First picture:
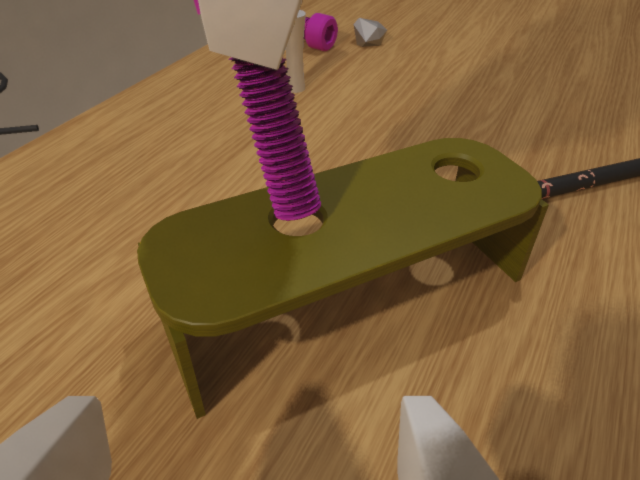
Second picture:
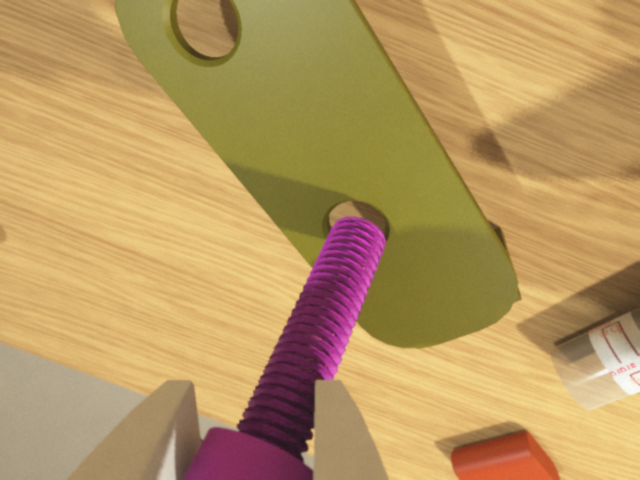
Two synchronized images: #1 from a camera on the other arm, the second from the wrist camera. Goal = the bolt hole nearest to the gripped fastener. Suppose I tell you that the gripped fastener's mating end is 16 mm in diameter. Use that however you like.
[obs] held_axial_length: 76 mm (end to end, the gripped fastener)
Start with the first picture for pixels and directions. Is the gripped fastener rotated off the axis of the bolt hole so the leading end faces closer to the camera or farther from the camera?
Closer
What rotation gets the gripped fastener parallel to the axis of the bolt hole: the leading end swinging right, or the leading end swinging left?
Left
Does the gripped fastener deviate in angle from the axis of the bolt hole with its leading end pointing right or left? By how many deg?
12° right
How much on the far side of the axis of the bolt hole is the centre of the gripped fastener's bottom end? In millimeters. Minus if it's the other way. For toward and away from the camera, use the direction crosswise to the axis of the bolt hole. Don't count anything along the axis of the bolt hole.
-1.6
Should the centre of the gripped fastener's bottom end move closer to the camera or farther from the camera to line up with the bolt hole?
Farther
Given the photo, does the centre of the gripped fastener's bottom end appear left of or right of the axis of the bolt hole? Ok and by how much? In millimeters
0.2 mm right
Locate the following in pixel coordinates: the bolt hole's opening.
x=297, y=216
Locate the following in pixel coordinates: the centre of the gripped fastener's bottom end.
x=298, y=210
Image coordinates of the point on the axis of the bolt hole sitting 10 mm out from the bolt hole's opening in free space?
x=297, y=191
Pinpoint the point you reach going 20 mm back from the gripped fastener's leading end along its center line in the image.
x=282, y=152
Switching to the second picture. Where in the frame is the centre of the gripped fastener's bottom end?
x=359, y=235
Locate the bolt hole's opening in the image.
x=355, y=229
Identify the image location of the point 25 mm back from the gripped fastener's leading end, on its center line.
x=328, y=306
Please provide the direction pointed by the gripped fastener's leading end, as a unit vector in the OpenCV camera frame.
[0.36, -0.72, 0.60]
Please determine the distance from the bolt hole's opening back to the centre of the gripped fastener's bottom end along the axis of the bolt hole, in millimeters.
3.8
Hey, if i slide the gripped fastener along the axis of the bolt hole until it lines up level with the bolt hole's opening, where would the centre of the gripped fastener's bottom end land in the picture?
x=360, y=228
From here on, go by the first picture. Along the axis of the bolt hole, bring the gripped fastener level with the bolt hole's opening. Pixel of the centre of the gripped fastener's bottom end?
x=298, y=219
